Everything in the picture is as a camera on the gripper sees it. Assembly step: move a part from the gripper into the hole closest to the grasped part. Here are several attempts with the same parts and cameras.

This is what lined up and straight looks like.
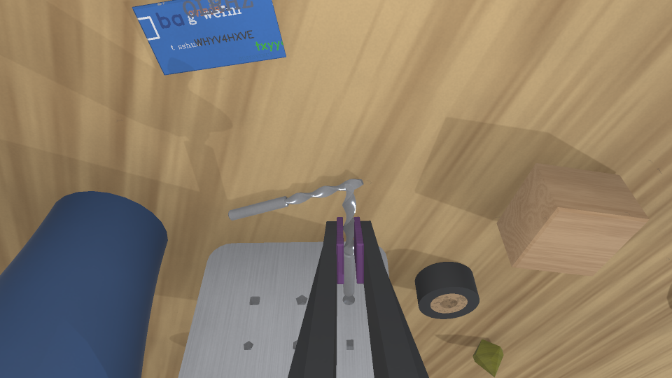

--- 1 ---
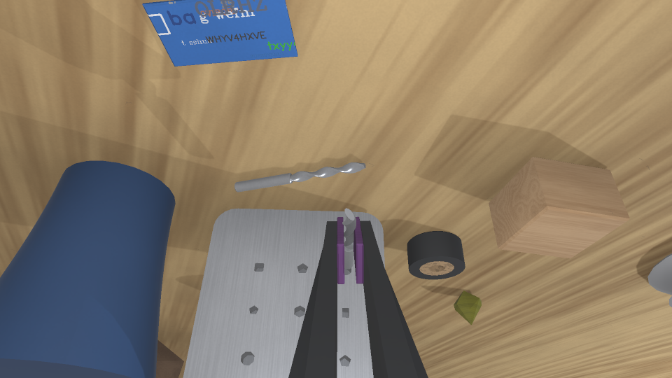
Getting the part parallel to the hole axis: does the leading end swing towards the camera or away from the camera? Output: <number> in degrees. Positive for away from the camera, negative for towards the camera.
-10.5
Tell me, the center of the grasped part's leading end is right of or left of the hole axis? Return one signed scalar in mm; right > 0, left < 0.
0.5
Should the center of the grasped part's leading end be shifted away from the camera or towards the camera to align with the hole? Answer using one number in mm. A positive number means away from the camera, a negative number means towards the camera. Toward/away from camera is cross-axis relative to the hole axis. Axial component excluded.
3.2
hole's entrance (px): (345, 269)

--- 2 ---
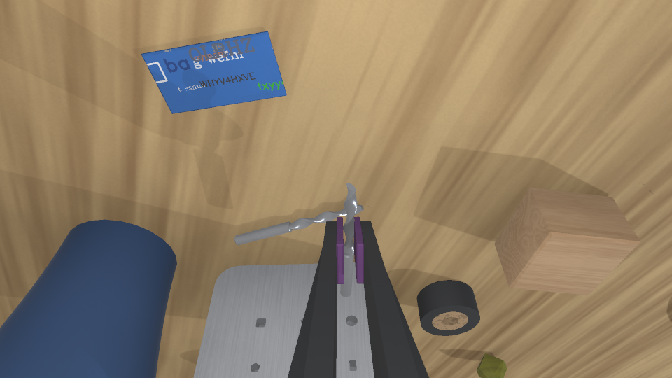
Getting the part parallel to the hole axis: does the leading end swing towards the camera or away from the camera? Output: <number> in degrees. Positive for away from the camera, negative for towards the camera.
0.0
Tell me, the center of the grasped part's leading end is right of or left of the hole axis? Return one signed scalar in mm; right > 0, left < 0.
-2.0
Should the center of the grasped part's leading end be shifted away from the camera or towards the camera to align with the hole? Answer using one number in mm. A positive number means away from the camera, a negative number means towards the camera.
-2.3
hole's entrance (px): (351, 320)

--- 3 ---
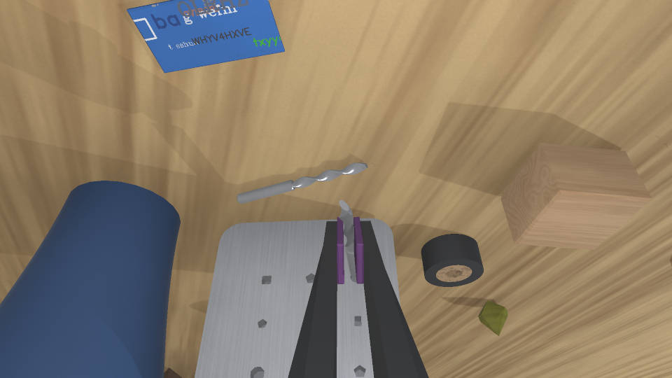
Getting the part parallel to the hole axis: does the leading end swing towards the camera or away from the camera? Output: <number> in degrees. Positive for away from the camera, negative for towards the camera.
-7.8
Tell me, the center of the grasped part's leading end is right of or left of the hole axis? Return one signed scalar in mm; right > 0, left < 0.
-0.2
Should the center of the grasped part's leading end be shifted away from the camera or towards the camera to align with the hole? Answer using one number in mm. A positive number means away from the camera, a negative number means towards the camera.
1.7
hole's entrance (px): (356, 277)
